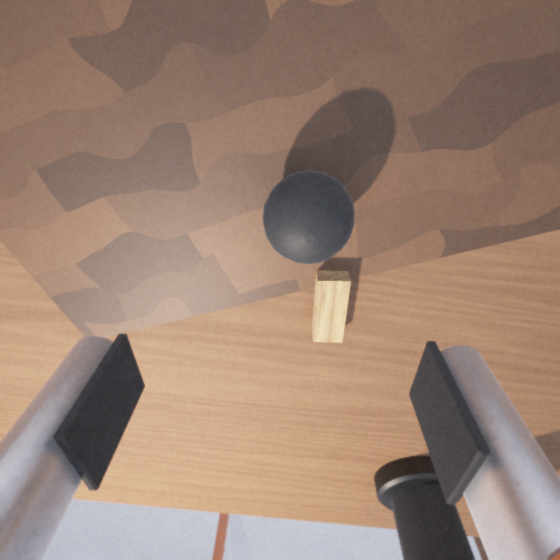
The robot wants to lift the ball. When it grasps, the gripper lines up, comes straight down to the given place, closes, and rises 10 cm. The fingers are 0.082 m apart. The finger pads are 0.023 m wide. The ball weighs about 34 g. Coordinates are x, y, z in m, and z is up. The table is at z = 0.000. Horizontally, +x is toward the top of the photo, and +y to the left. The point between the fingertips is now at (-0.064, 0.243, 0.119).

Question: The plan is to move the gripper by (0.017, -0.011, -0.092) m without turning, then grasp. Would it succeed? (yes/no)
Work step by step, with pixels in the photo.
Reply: Open fingertips: (223, 197) and (388, 199)
Their height above the table: 0.027 m
Way in: clear.
The fingers overlap it by 0.020 m from their tips.
Width at the pads: 0.046 m
Once gripped, the pads press on it about 15° from head-on.
Weight: about 34 g
Center of mass: (308, 218), 0.012 m horizontally from the middle of where it's gripped
The pads can hold that.
Answer: yes
